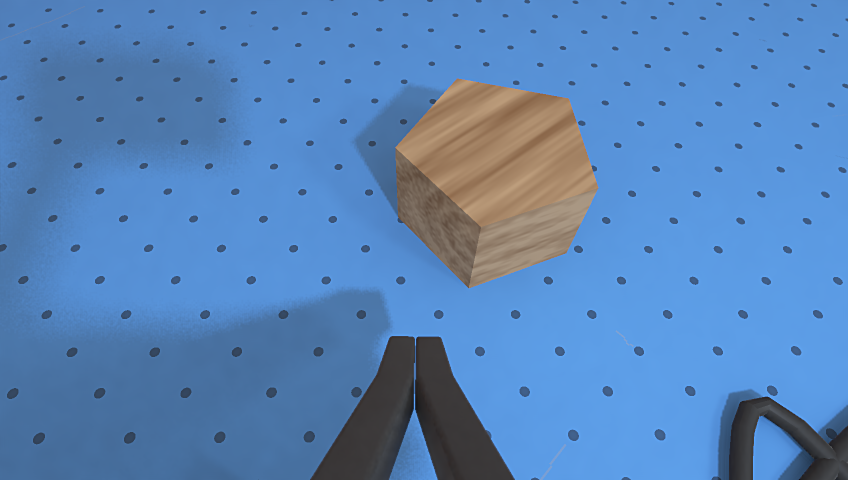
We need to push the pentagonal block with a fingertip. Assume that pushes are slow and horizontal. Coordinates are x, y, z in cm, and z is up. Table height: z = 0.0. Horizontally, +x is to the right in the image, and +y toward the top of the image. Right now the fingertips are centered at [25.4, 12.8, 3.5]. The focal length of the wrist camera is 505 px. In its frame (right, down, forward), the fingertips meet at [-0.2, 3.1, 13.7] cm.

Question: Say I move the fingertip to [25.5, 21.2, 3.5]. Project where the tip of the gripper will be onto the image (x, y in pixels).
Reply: [421, 129]

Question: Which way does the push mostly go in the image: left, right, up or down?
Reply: up

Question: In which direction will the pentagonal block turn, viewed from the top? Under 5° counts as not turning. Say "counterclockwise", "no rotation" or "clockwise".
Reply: clockwise

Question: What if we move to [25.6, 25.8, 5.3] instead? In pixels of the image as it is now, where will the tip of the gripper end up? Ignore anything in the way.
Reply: [425, 8]

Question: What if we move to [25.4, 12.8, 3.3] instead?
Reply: [415, 356]

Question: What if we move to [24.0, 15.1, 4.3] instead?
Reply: [368, 262]

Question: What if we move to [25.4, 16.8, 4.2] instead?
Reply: [416, 218]

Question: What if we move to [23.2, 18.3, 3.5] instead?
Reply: [350, 192]

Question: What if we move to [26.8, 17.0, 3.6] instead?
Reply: [461, 223]
